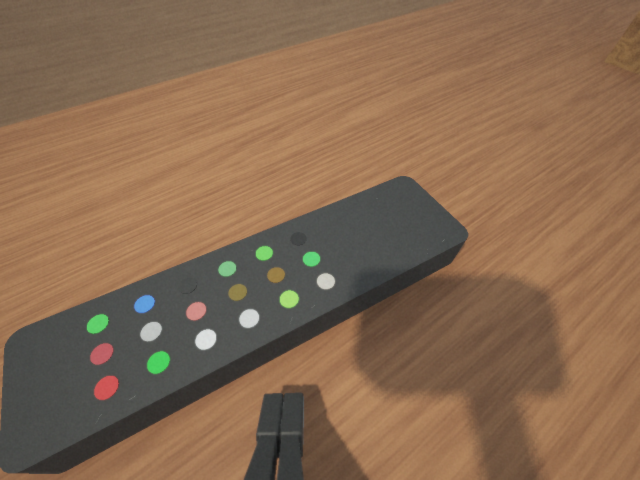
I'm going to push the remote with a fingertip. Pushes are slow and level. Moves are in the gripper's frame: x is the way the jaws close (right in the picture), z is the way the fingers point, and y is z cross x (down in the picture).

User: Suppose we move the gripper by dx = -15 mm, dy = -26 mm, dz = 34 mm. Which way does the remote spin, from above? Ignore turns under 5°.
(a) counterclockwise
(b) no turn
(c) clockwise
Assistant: c

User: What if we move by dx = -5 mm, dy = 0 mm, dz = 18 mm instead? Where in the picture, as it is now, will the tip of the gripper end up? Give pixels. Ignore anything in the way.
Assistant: (274, 368)
